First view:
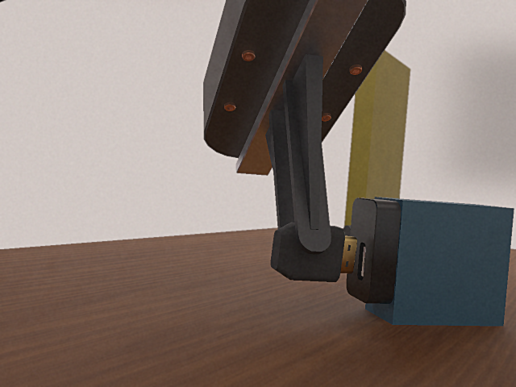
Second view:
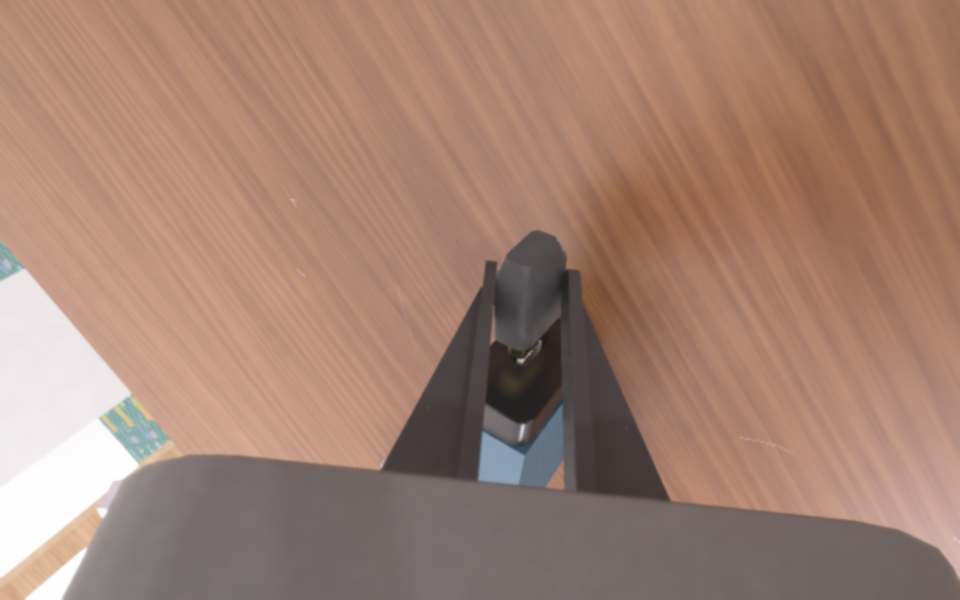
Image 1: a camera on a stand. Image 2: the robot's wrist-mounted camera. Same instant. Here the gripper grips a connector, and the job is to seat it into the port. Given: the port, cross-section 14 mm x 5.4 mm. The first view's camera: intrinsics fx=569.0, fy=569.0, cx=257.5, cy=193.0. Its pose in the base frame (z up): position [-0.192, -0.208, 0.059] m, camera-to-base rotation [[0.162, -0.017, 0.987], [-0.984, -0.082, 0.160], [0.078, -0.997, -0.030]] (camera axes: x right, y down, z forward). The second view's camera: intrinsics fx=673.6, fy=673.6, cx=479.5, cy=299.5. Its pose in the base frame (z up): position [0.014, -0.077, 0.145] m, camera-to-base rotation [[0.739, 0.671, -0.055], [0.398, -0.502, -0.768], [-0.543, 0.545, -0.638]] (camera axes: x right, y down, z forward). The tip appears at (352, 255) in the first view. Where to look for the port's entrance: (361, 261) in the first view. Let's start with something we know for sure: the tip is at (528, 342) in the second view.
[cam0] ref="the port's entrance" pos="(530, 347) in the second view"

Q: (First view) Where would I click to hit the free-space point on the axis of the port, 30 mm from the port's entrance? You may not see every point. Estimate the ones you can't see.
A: (284, 257)

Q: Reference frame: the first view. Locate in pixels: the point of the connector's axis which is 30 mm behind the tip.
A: (277, 250)

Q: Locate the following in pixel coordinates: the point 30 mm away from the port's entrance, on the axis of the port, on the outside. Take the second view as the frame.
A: (546, 260)

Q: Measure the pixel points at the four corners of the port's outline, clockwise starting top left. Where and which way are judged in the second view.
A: (534, 327), (552, 336), (526, 367), (508, 358)

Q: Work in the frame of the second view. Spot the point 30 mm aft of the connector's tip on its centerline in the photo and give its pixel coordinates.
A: (531, 249)

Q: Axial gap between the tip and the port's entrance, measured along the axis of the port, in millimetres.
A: 3.8 mm

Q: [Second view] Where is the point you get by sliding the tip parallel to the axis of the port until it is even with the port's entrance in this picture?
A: (526, 351)

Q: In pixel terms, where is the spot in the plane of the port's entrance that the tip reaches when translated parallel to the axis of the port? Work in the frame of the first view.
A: (361, 255)

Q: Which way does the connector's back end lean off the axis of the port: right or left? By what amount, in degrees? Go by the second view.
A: left, 5.5°

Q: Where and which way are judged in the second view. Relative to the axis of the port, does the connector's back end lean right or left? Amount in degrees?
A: left, 5.5°

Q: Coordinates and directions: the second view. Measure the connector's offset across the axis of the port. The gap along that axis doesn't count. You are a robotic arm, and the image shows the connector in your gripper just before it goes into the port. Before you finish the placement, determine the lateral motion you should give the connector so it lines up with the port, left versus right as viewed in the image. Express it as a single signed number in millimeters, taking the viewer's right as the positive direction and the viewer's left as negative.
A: +0.8 mm

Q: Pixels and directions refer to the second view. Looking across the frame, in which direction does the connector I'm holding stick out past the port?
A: To the left.

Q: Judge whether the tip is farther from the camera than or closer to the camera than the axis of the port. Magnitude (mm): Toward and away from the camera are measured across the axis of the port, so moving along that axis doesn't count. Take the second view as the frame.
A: closer, 2.0 mm

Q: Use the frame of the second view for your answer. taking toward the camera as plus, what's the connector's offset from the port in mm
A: +2.0 mm

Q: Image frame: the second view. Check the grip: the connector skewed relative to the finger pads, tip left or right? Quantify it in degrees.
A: right, 5.5°

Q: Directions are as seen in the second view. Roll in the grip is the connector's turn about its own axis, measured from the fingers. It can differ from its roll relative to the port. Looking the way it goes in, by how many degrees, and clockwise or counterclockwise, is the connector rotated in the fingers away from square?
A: It's rotated 31.3° clockwise away from square.

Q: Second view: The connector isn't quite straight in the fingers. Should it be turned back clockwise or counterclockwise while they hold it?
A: It should be turned back counterclockwise, 31.3 degrees.

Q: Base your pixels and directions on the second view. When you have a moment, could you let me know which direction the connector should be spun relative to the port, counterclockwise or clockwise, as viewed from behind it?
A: Counterclockwise

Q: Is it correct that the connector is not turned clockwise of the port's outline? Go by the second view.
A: No
